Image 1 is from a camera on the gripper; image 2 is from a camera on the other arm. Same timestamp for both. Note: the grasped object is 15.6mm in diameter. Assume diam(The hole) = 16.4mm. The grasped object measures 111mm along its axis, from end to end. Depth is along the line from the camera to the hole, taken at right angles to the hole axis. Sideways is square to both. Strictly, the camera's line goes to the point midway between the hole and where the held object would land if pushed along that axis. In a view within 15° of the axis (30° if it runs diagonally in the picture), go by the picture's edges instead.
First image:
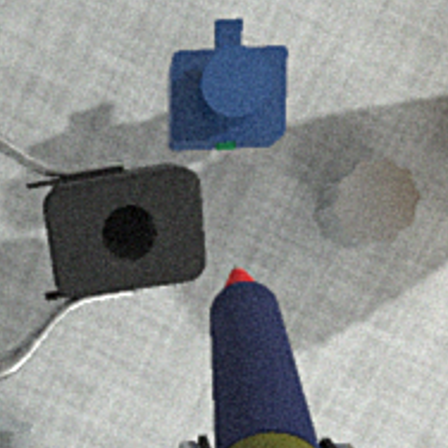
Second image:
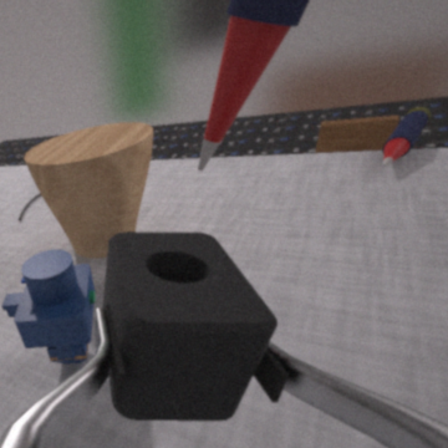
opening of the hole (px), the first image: [129, 233]
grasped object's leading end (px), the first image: [236, 265]
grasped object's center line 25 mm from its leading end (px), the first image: [241, 297]
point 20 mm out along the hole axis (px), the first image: [133, 243]
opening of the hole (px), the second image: [176, 266]
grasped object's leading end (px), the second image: [200, 169]
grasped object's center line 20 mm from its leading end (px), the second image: [230, 95]
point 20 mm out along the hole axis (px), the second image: [193, 190]
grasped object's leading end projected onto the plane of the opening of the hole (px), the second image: [188, 222]
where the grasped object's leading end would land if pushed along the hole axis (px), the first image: [224, 255]

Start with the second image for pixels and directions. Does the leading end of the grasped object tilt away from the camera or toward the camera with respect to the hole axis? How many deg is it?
away, 6 deg

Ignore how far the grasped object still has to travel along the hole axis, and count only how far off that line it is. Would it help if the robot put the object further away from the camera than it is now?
No

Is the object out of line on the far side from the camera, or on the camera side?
On the far side from the camera, 29.4 mm.

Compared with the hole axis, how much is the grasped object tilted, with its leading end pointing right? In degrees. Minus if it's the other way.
-9

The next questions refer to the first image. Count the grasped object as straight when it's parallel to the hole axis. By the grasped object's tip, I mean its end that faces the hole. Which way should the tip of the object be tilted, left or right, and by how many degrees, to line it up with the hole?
Left, 8 degrees

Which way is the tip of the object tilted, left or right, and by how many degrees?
Right, 8 degrees
